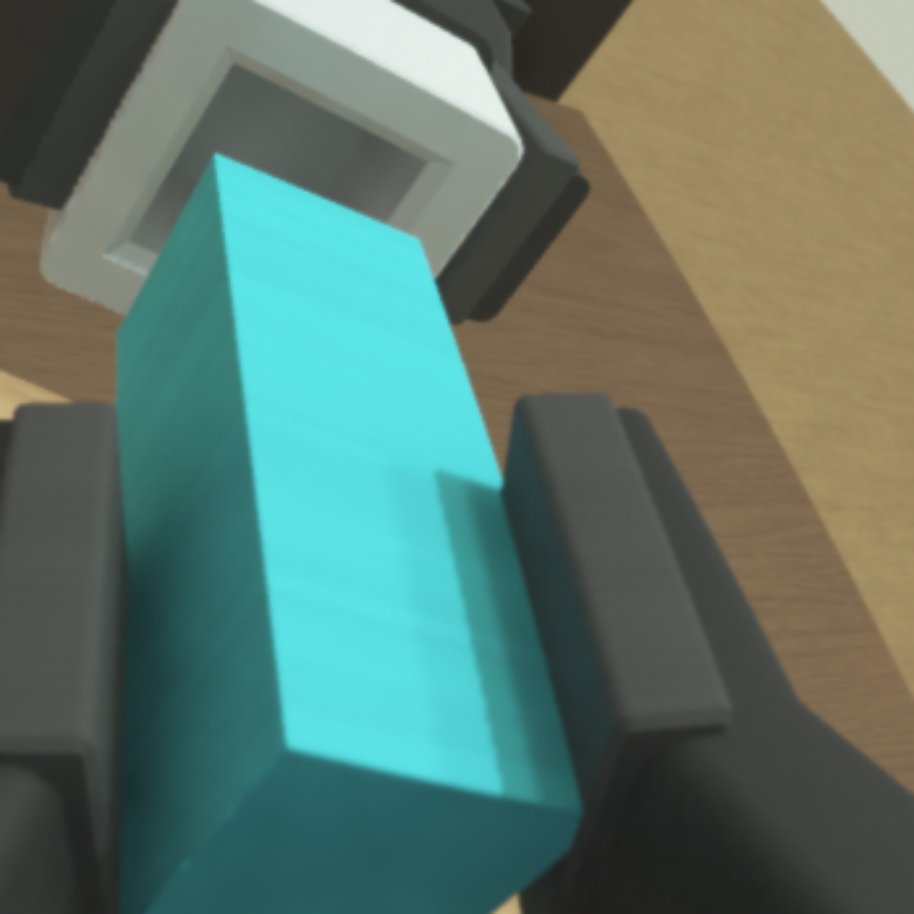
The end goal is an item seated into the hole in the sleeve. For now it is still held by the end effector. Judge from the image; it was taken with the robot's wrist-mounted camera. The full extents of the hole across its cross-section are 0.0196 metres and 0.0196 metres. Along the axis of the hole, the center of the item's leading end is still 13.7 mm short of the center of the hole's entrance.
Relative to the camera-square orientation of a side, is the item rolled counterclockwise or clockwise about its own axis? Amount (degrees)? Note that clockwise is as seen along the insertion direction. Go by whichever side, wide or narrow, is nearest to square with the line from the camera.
Clockwise, 35°

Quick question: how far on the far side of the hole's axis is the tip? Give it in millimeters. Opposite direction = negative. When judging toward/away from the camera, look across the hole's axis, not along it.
-1

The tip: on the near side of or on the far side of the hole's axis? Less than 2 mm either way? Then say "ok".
ok

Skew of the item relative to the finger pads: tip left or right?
Left

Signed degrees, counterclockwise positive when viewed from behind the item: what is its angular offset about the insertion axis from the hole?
+2

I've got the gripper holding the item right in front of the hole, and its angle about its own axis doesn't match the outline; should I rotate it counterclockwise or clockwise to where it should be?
Rotate it 2° clockwise.

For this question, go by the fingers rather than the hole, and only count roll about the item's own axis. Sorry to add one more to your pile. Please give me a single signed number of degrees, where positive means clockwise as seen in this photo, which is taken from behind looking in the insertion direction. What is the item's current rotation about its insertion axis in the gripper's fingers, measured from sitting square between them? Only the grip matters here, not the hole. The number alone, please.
27

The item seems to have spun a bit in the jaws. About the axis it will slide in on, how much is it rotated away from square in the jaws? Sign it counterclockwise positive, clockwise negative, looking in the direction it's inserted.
-27°

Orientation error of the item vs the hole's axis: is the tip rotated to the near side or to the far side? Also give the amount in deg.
Near side, 1°

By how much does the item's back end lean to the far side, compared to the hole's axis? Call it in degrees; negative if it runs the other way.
+1

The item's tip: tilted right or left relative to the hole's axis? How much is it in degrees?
Left, 2°

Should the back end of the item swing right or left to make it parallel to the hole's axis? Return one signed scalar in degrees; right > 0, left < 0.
-2

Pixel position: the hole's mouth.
[277, 210]

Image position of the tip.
[265, 285]

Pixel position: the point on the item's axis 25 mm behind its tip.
[300, 502]

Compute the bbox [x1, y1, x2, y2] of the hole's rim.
[127, 69, 431, 335]

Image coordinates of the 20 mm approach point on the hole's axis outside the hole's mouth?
[292, 339]

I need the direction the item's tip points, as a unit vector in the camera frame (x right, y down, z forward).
[-0.06, -0.60, 0.80]

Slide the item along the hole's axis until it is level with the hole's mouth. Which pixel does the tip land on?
[257, 202]

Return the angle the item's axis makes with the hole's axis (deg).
3°
